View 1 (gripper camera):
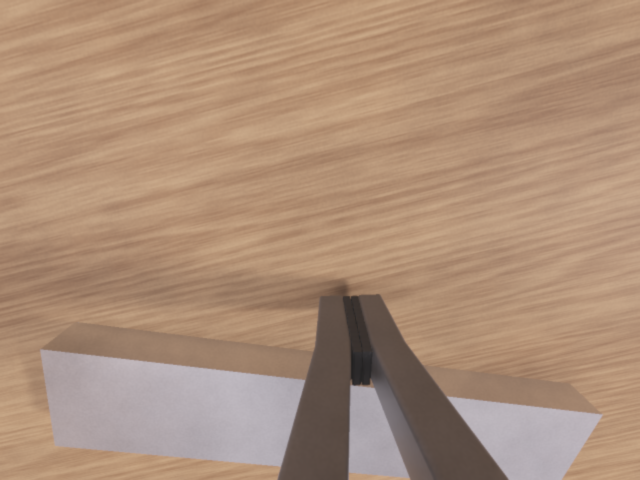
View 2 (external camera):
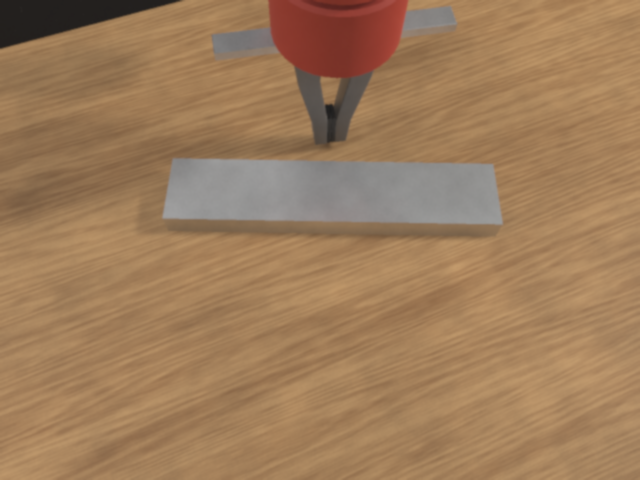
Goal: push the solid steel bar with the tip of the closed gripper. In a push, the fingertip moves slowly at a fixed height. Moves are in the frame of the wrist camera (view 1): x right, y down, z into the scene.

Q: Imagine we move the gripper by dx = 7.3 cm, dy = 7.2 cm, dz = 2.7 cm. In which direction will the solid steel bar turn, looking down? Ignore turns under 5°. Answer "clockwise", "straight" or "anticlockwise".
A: clockwise
